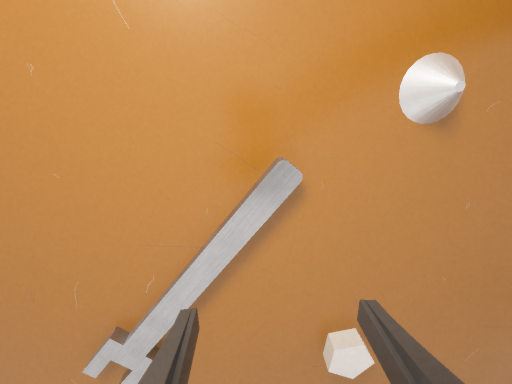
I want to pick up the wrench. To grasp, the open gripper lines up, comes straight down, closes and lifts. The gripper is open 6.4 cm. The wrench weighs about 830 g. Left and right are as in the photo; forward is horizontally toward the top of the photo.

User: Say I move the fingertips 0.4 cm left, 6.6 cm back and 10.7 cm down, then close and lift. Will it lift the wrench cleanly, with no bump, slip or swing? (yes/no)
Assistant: no

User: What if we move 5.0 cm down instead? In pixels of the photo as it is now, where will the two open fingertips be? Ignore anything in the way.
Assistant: (214, 249) and (321, 245)

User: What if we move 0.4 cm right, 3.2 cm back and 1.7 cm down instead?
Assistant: (217, 340) and (342, 334)

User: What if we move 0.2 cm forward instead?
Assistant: (198, 313) and (358, 305)

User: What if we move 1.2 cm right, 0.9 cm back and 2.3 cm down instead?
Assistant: (232, 294) and (359, 287)
